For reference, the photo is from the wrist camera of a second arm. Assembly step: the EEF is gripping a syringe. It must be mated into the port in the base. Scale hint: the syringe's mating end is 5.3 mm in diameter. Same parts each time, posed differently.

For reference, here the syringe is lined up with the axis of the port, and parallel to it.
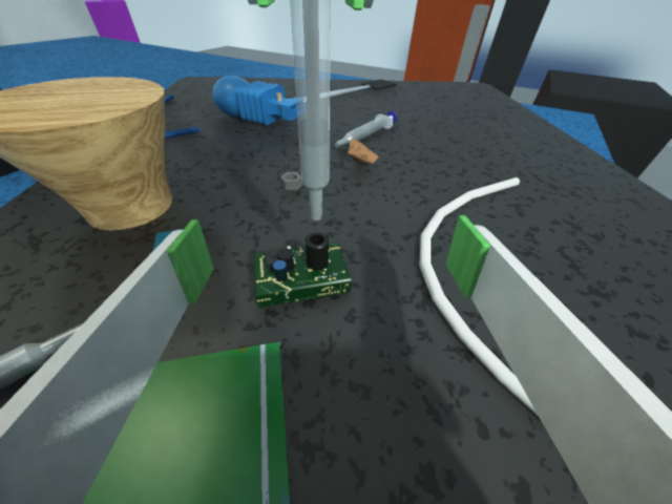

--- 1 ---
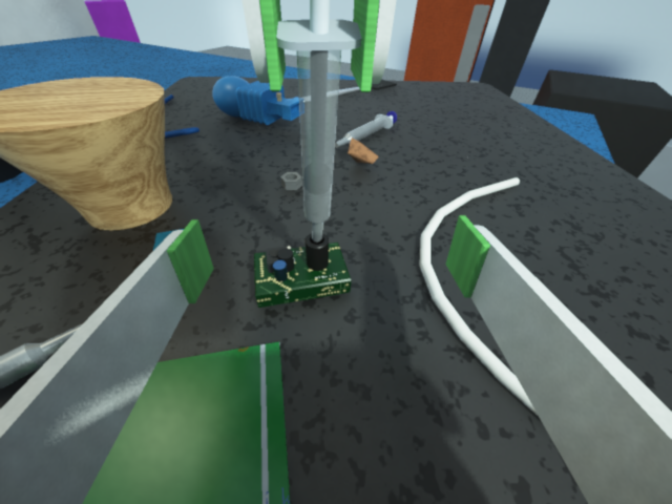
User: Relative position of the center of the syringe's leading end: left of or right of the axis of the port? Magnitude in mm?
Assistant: 0 mm

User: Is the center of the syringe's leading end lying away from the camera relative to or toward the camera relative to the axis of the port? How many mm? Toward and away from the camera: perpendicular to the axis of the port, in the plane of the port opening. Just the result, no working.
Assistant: 0 mm

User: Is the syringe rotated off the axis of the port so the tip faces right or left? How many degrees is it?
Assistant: 1.3° left
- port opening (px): (316, 239)

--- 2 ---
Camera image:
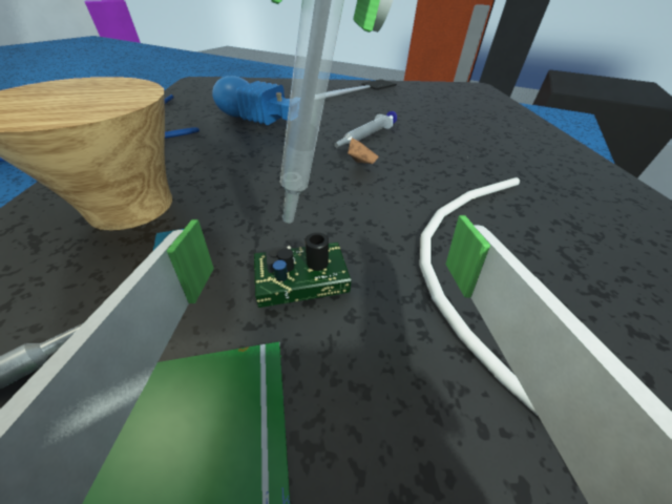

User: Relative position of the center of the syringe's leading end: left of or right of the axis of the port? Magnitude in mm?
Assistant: 11 mm left

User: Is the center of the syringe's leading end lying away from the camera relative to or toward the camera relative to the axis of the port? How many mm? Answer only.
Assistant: 1 mm toward

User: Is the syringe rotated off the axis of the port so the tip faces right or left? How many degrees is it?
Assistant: 12.3° left
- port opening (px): (316, 239)
